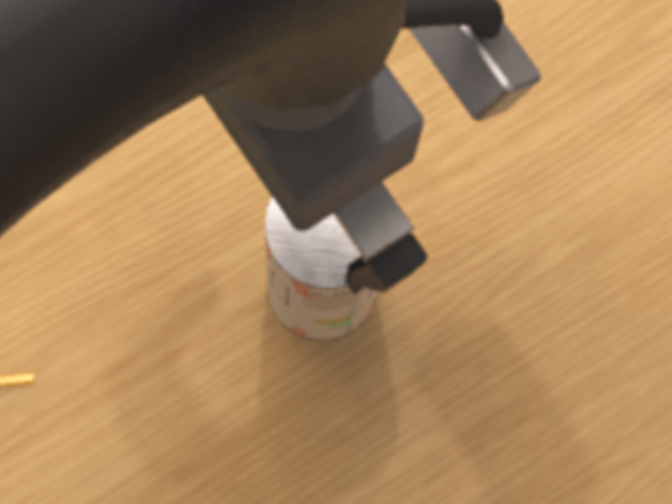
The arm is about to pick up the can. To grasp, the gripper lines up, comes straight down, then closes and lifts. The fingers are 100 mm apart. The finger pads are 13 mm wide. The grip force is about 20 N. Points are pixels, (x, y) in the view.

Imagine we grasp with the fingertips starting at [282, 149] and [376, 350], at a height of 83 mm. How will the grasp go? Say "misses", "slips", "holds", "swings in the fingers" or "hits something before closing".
holds
